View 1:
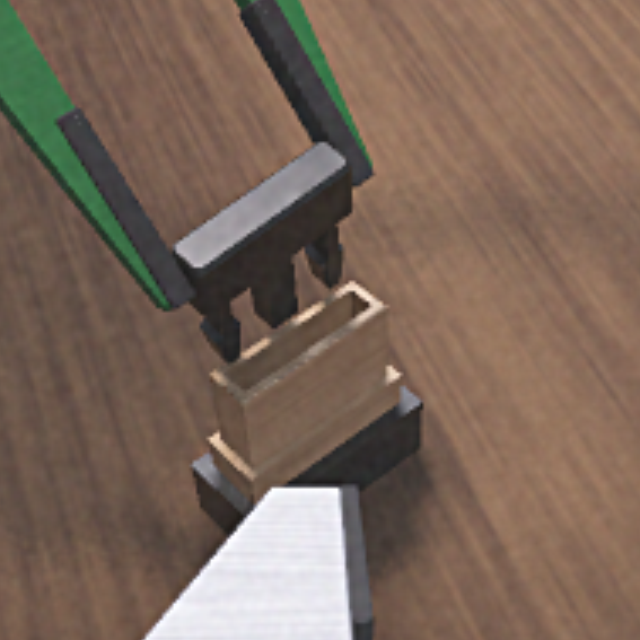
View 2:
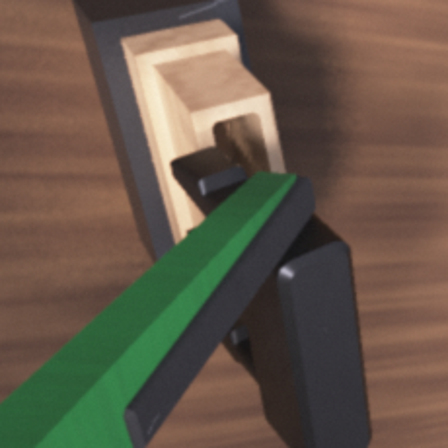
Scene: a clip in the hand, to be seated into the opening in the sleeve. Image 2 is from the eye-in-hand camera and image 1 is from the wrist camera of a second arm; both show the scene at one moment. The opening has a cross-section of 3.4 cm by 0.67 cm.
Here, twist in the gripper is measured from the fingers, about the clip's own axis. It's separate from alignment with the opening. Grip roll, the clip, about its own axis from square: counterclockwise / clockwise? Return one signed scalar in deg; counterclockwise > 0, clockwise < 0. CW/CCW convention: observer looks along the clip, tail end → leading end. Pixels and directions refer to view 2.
0
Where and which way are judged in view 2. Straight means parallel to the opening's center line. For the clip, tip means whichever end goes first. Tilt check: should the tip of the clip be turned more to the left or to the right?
right
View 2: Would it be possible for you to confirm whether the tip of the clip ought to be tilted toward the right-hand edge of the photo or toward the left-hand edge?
It ought to be tilted toward the right-hand edge.
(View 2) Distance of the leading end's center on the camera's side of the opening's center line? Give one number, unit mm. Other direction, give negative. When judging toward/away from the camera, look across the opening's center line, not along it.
2
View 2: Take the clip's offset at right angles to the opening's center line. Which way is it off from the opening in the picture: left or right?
Left
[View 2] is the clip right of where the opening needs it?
no
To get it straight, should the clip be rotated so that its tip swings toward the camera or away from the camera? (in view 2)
Away from the camera
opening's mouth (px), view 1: (299, 339)
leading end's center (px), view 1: (276, 313)
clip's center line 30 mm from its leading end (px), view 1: (263, 220)
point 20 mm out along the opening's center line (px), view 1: (293, 267)
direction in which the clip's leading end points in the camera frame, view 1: [0.07, 0.49, 0.87]
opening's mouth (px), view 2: (256, 216)
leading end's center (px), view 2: (210, 238)
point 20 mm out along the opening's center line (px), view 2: (304, 277)
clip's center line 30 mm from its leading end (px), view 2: (314, 349)
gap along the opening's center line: 2 mm
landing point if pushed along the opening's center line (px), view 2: (206, 231)
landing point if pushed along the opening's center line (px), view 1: (277, 320)
